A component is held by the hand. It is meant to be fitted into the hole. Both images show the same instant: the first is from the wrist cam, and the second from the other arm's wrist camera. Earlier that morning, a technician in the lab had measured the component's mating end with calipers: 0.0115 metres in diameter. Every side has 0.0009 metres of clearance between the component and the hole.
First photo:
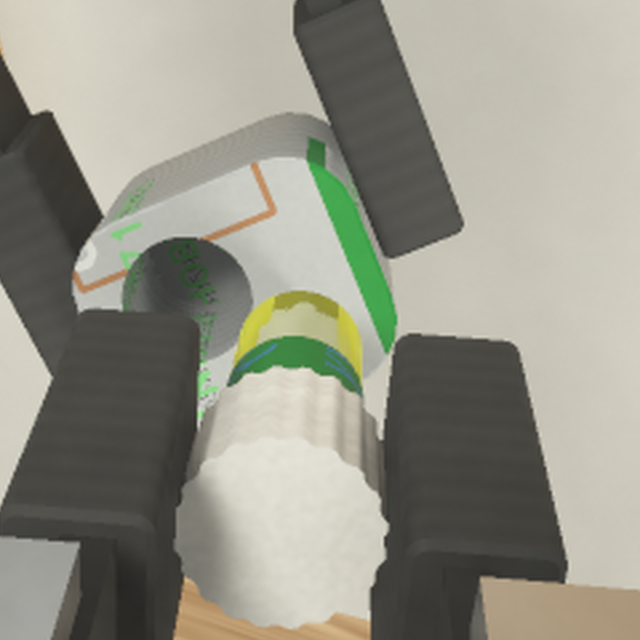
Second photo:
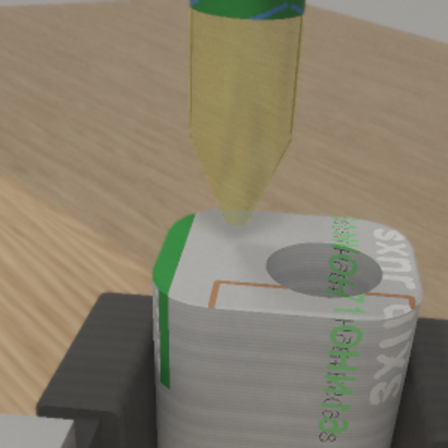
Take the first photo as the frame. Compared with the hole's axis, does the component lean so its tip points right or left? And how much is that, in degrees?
Right, 1°
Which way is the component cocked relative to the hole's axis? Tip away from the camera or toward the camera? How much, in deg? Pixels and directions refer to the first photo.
0°
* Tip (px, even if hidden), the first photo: (303, 316)
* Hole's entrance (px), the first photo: (187, 301)
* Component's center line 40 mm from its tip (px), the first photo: (284, 488)
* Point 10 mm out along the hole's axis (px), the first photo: (176, 332)
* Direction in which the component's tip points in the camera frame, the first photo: [0.07, -0.40, 0.92]
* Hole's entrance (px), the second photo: (324, 268)
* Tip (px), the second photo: (236, 220)
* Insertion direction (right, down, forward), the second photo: [-0.04, 0.81, 0.58]
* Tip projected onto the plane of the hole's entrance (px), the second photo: (235, 241)
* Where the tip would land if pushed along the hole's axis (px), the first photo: (304, 307)
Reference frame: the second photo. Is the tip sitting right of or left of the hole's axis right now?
Left
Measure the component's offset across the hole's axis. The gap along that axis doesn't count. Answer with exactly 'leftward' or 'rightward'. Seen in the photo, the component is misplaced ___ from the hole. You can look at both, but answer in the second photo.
leftward
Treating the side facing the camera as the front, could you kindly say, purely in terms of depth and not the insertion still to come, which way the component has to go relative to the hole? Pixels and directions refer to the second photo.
Toward the front
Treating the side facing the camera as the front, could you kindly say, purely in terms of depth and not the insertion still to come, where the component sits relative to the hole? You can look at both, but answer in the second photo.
Behind it
